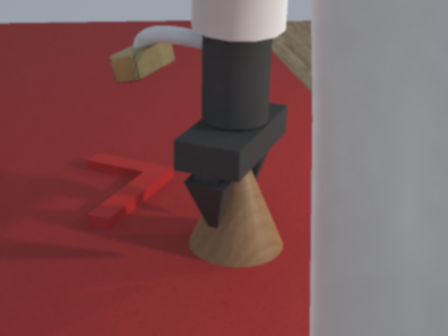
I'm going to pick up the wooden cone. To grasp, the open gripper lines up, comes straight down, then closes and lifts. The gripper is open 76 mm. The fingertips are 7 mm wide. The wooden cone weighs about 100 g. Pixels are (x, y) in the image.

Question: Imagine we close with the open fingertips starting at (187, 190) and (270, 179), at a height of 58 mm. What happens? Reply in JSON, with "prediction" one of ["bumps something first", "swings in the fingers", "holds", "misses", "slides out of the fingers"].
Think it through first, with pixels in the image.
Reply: Way in: clear.
The fingers overlap it by 19 mm from their tips.
Width at the pads: 32 mm
Once gripped, the pads press on it about 25° from head-on.
Weight: about 100 g
Center of mass: (236, 219), 1 mm horizontally from the middle of where it's gripped
The pads can hold that.
Answer: {"prediction": "holds"}
